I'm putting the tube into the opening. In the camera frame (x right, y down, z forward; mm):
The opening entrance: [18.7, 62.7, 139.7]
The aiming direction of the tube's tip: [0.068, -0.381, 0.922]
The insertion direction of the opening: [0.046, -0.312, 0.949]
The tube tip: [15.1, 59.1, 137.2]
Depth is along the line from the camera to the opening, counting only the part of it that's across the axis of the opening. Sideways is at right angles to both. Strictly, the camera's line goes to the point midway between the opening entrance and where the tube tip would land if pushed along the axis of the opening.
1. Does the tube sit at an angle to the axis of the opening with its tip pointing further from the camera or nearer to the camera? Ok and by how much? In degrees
nearer, 4°

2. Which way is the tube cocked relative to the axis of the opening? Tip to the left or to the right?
right

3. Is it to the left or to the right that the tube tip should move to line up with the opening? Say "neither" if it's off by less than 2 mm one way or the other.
right

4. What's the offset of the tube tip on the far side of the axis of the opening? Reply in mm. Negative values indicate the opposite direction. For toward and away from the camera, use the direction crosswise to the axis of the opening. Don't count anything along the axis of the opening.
-5
